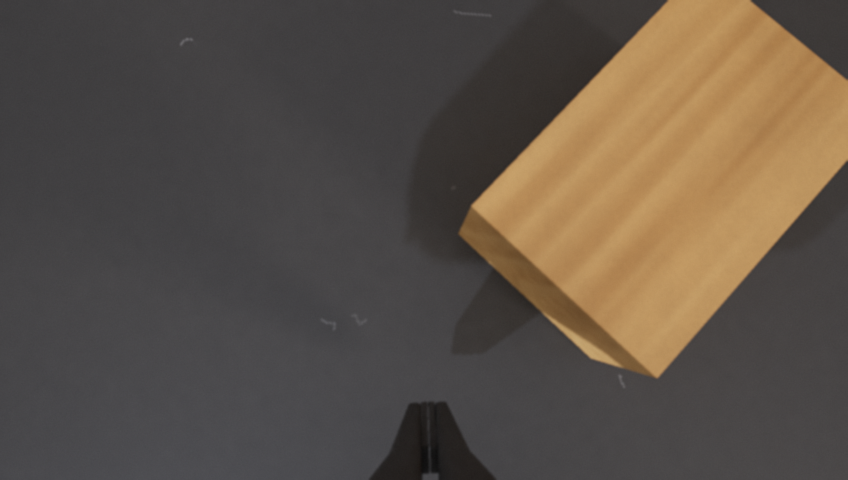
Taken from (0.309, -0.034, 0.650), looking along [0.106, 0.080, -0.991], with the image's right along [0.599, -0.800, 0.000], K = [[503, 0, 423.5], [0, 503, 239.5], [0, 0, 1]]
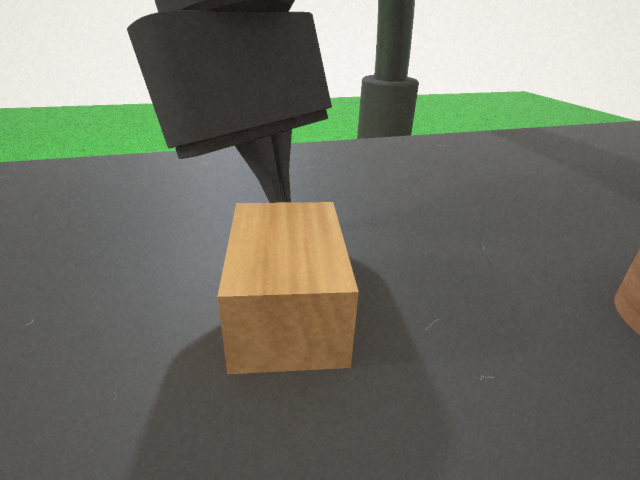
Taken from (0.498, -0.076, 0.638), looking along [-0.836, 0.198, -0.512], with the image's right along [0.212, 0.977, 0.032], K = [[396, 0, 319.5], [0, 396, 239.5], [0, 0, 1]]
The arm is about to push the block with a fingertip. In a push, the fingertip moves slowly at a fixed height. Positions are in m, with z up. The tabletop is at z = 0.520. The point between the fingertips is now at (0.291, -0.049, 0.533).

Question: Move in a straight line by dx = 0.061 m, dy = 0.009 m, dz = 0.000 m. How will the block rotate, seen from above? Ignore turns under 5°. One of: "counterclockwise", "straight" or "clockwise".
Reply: clockwise
